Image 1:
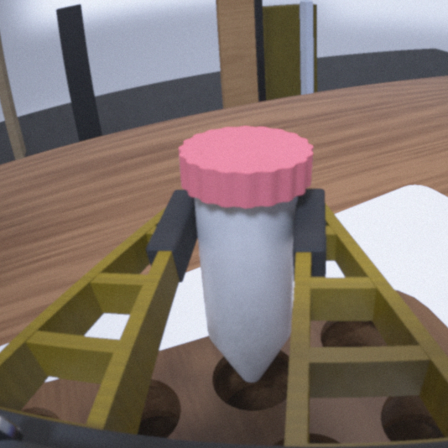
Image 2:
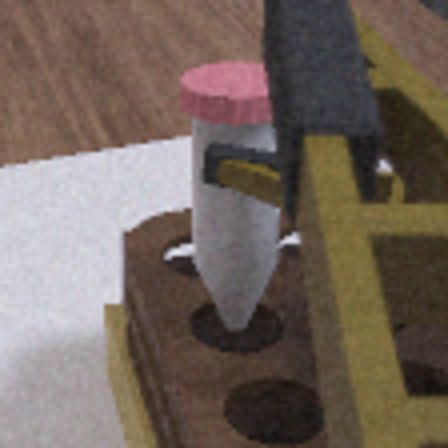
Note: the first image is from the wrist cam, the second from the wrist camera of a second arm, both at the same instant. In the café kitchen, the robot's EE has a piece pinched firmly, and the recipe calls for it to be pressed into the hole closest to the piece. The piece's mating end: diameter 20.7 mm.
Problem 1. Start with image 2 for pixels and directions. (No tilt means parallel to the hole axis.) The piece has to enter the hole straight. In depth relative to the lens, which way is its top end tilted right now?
Away from the lens
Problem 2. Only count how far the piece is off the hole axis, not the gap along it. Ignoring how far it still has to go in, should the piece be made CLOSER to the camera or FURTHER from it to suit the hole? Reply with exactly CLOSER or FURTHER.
FURTHER
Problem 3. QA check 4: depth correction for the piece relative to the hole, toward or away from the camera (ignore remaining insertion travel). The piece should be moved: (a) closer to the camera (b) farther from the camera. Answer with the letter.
b
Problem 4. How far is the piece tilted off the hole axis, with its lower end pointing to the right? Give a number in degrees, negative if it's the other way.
+2
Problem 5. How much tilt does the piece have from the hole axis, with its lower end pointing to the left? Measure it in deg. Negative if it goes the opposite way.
-2
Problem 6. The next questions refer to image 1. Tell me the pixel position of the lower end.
(251, 375)
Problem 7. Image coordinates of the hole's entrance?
(254, 375)
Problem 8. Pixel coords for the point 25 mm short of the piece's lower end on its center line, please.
(248, 306)
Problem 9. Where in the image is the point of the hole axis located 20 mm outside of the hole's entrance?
(246, 325)
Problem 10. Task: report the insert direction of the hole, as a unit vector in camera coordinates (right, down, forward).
[0.00, 0.84, 0.54]
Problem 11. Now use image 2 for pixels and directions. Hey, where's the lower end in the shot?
(235, 325)
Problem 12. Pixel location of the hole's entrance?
(236, 324)
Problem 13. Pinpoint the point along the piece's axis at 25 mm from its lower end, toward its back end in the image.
(235, 233)
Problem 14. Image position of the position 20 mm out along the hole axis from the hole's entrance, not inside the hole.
(238, 255)
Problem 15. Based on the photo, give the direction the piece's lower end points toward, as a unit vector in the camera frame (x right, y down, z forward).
[0.02, 0.95, 0.30]
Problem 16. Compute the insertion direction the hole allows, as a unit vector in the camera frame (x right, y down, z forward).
[0.00, 0.93, 0.38]
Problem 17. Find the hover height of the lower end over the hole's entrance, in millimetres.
0.4
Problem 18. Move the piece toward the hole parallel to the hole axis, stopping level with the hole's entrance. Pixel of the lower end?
(235, 326)
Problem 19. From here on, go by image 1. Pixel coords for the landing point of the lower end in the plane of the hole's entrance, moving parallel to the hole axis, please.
(251, 375)
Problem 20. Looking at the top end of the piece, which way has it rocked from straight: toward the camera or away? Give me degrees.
Away from the camera, 2°
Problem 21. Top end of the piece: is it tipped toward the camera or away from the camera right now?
away
